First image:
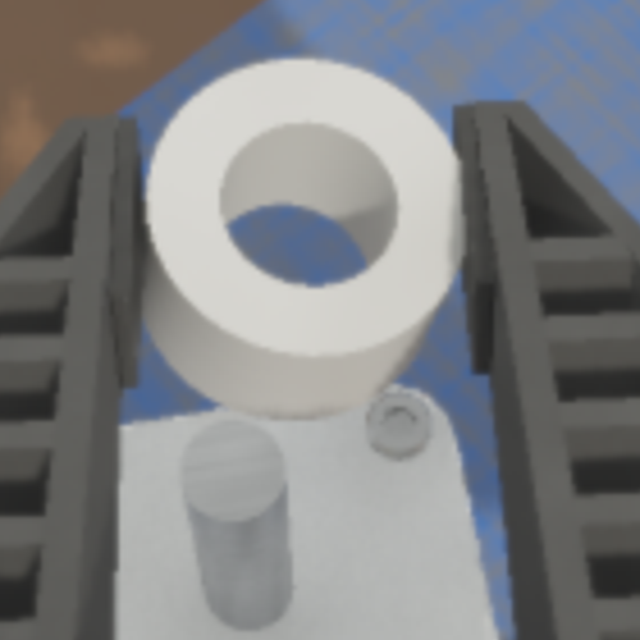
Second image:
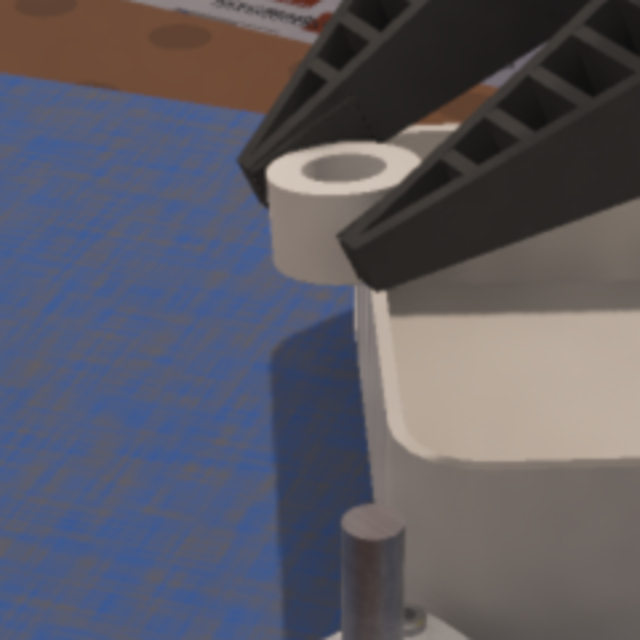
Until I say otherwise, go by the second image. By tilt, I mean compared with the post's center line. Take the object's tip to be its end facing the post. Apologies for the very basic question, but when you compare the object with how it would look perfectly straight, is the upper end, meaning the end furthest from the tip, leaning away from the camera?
Yes
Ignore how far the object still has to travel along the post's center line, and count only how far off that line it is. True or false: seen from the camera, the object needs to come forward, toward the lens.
True
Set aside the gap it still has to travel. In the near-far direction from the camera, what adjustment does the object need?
Move it nearer the camera.
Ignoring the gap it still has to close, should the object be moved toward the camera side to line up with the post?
Yes
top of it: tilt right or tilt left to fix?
right
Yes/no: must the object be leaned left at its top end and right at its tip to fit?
no
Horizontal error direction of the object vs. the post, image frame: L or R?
L
